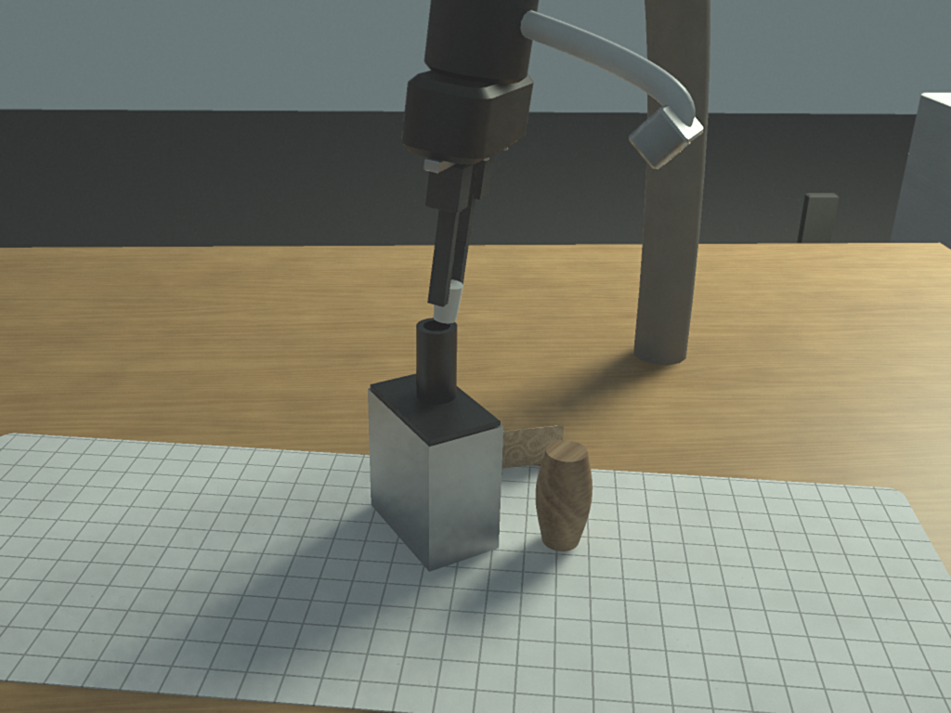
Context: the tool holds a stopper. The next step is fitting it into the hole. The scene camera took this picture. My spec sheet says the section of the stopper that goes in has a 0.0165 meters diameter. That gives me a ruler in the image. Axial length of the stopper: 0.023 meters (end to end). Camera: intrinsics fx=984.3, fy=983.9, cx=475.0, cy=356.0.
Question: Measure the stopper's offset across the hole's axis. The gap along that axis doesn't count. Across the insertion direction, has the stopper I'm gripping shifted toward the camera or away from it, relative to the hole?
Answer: It has shifted toward the camera.
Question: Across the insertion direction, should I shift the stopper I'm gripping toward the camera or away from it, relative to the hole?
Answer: I should shift it away from the camera.
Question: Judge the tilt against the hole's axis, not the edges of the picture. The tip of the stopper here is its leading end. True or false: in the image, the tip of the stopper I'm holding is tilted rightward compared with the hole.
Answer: False
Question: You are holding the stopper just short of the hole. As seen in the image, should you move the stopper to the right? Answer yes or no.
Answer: No
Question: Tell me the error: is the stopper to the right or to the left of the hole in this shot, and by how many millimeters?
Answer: To the right, 5 millimeters
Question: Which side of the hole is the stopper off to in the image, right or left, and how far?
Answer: Right, 5 mm
